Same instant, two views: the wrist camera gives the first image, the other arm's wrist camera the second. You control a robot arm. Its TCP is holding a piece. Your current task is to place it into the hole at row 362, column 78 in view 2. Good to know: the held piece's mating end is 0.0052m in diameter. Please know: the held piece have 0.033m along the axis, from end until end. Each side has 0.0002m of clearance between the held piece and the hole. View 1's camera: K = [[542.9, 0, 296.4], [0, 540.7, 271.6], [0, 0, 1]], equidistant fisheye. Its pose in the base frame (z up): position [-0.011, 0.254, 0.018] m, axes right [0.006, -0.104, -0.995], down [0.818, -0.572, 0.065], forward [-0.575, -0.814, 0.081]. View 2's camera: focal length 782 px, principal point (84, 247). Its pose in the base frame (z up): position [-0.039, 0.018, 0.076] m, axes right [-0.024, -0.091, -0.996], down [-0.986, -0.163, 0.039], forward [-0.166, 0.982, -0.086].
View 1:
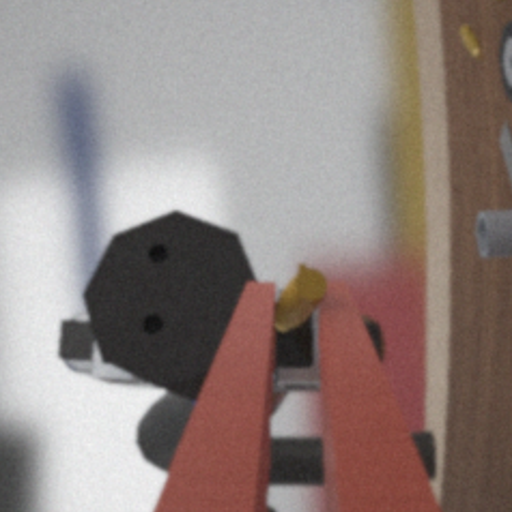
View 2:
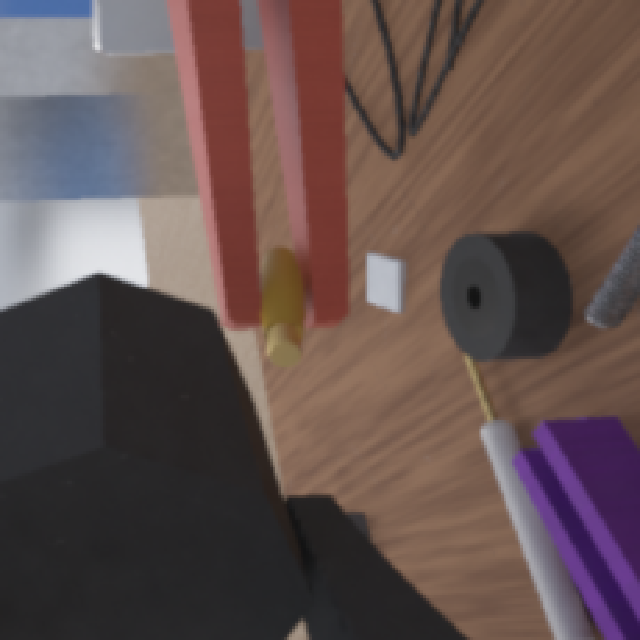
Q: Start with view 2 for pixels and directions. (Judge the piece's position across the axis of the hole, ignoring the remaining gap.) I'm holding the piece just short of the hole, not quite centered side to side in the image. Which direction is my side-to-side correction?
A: Leftward.

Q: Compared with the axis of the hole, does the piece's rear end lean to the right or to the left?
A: Right

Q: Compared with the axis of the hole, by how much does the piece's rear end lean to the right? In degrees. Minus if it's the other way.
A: 10.5
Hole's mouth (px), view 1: (153, 324)
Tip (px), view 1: (283, 320)
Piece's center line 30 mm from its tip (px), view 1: (307, 288)
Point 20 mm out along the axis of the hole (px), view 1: (130, 305)
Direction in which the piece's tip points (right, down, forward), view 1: [-0.19, 0.30, 0.94]
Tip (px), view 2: (285, 355)
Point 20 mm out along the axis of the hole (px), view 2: (79, 298)
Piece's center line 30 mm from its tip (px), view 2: (280, 268)
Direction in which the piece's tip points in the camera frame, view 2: [-0.19, 0.45, -0.87]
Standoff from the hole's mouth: 1.8 mm
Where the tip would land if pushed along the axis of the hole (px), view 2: (287, 361)
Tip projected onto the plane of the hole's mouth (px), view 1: (283, 322)
